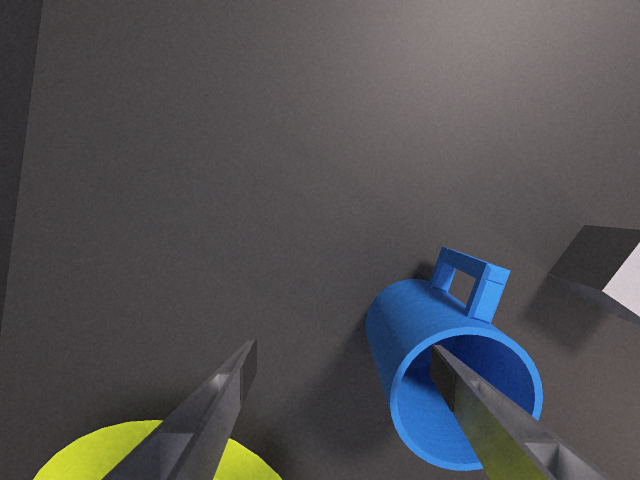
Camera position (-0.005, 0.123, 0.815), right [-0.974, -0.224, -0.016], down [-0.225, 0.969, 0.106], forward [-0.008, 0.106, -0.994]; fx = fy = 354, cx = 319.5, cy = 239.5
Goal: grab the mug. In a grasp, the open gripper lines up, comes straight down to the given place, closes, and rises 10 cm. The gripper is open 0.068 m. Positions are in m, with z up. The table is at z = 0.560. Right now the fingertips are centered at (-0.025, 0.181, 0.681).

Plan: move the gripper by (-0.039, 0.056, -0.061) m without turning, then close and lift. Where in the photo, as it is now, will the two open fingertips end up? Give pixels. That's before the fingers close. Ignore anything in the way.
(323, 415) and (440, 418)

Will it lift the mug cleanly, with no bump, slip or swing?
No

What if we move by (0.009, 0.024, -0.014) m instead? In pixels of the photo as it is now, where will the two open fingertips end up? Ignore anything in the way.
(232, 388) and (387, 392)

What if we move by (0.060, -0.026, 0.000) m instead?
(119, 257) and (296, 261)
